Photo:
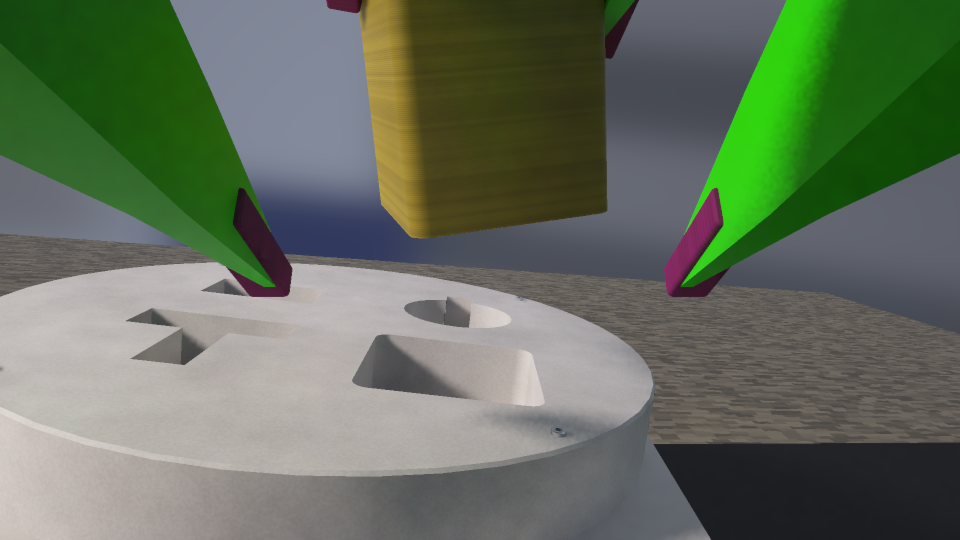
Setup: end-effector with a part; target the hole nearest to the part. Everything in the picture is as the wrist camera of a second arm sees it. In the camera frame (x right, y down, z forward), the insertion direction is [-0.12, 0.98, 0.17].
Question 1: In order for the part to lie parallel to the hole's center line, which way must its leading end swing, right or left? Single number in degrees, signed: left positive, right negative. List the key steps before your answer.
Leading end at [485, 206]
50 mm back along its center line: [474, 42]
If it were straight, that would be at [505, 44]
The difference has a component of 30.8 px left
At about 3.3 px/mm, that's 30.8 / 3.3 = 9.3 mm
Its back end leans asin(9.3 / 50) = 11° that way, so its leading end points right
Answer: 11

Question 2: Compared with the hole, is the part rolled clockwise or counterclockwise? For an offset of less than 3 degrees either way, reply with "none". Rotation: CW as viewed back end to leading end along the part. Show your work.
Across its leading end, its midline runs from [393, 218] to [571, 194]
Matched to the hole, that would run from [393, 212] to [578, 199]
So it's rolled about 17° counterclockwise
Answer: Counterclockwise

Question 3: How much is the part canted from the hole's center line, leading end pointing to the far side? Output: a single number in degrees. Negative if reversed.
8

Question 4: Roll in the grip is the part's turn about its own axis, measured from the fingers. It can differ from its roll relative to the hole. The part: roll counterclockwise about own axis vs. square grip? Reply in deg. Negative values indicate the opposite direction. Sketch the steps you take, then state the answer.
Across its leading end, its midline runs from [393, 218] to [571, 194]
Square in the fingers, that would run from [393, 212] to [578, 200]
So it's rolled about 18° counterclockwise
Answer: 18

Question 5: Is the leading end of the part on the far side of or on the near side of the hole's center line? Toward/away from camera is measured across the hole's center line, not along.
Near side

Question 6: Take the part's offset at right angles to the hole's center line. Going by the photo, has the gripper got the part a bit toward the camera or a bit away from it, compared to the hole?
A bit toward the camera, 10.6 mm.
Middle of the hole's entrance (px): [451, 365]
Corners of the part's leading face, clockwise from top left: [378, 201], [537, 181], [613, 211], [413, 240]
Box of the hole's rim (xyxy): [348, 333, 546, 408]
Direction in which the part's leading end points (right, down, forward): [0.07, 0.95, 0.30]
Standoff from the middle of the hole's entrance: 57.6 mm
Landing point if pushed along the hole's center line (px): [464, 377]
